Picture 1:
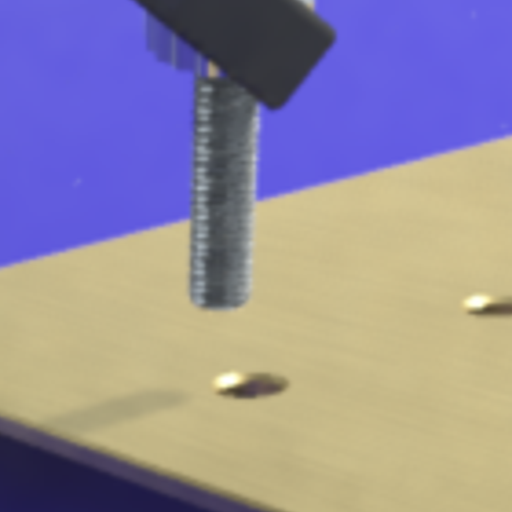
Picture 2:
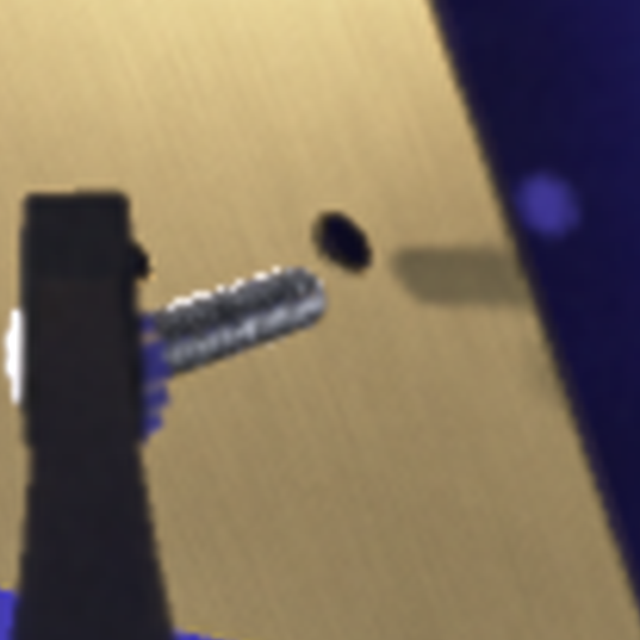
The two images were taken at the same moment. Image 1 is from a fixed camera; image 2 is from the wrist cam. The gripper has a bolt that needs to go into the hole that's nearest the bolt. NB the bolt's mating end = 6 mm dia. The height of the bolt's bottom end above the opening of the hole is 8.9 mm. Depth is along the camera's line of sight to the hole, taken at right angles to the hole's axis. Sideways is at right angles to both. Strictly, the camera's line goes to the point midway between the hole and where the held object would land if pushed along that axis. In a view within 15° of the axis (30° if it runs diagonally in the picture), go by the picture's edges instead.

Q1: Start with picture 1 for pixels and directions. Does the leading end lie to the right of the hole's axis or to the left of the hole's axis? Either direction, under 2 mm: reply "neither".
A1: Left

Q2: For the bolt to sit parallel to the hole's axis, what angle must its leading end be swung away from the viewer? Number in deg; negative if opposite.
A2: -15.5

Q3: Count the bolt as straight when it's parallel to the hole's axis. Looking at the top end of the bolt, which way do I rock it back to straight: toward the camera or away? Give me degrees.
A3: Away from the camera, 15.5°

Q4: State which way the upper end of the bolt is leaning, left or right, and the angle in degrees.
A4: Right, 4.2 degrees

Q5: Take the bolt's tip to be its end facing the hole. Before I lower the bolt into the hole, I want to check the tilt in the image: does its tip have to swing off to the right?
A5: Yes
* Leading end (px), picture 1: [219, 297]
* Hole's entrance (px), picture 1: [250, 385]
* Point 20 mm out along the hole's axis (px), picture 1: [240, 176]
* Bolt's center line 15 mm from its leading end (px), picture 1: [224, 152]
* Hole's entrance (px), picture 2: [341, 245]
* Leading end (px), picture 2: [302, 296]
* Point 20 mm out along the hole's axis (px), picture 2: [201, 342]
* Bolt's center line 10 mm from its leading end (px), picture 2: [232, 320]
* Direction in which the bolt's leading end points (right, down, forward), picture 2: [0.66, -0.19, 0.73]
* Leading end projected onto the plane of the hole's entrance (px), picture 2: [362, 254]
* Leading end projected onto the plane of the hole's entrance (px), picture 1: [224, 389]
